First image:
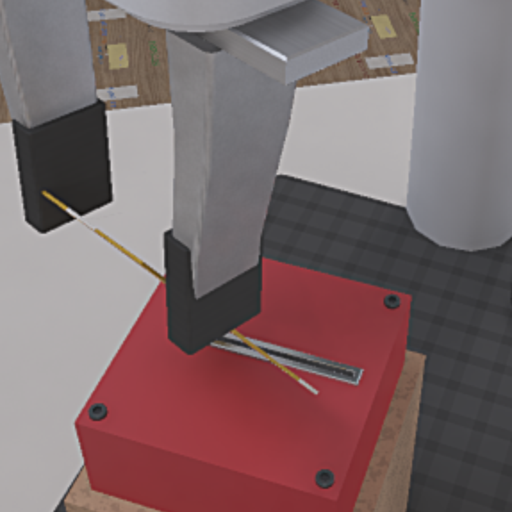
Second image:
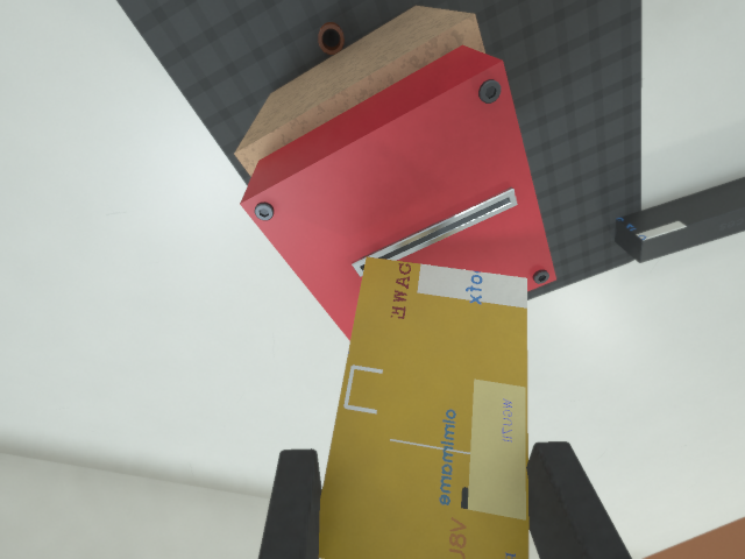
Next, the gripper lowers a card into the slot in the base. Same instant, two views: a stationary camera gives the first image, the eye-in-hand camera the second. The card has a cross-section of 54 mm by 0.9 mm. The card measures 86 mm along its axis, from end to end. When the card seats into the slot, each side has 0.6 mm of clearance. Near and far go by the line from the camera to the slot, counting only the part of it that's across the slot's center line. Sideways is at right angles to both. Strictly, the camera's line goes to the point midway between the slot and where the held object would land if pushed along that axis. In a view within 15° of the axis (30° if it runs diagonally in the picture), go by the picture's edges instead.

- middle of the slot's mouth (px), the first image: (274, 352)
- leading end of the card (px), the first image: (263, 354)
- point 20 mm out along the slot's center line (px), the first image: (272, 313)
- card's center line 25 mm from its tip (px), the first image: (219, 321)
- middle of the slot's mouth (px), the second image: (432, 236)
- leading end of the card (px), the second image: (445, 267)
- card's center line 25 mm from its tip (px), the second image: (438, 338)
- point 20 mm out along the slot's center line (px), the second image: (446, 269)
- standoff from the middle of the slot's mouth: 8.6 mm
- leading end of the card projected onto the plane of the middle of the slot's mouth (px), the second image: (439, 253)
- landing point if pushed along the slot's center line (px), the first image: (264, 370)
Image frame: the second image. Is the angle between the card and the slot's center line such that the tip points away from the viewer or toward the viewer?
toward
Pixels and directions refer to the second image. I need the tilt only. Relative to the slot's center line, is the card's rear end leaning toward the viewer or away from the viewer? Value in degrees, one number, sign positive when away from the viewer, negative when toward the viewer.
+22
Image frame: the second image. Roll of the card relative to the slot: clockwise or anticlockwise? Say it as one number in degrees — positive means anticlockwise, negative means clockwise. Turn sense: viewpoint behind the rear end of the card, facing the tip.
-27
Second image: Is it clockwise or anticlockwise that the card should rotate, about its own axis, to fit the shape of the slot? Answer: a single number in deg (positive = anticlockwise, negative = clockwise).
+27
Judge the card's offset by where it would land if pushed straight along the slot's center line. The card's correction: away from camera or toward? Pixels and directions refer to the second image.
Toward the camera.
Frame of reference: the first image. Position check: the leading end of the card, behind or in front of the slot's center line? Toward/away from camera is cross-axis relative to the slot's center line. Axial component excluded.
in front
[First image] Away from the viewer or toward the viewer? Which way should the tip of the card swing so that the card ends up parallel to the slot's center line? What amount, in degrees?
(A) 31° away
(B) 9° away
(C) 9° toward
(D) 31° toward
C
